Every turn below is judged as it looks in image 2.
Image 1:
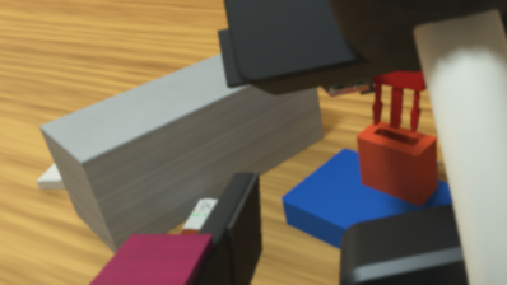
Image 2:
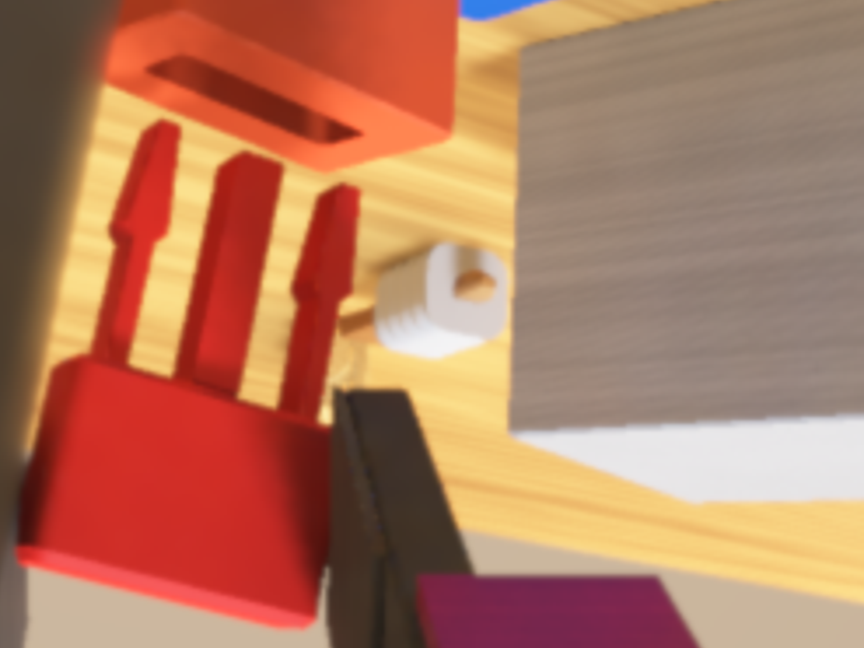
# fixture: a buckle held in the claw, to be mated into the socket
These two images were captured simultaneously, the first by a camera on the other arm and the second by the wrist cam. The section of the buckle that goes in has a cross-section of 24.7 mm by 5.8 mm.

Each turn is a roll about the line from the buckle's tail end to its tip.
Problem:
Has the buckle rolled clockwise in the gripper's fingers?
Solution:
Yes

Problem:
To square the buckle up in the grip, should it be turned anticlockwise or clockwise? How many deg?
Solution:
Anticlockwise, 23°

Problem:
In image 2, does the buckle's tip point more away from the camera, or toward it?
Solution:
Away
